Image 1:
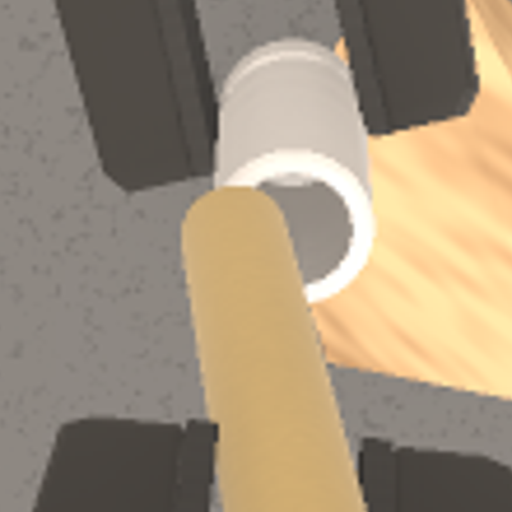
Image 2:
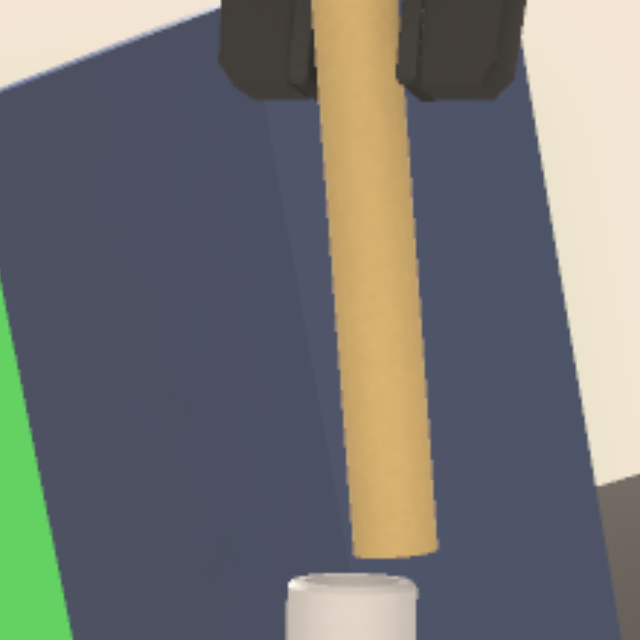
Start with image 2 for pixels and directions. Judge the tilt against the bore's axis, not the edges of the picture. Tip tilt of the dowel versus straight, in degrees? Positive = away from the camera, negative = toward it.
+2°
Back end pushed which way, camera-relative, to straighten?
Away from the camera.
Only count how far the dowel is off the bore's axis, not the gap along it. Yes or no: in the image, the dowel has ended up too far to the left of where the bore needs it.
No
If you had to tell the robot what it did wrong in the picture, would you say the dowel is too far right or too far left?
I'd say it's too far right.
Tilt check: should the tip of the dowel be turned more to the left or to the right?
left
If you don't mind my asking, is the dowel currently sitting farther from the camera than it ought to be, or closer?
closer
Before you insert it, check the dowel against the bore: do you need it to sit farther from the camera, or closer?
Farther
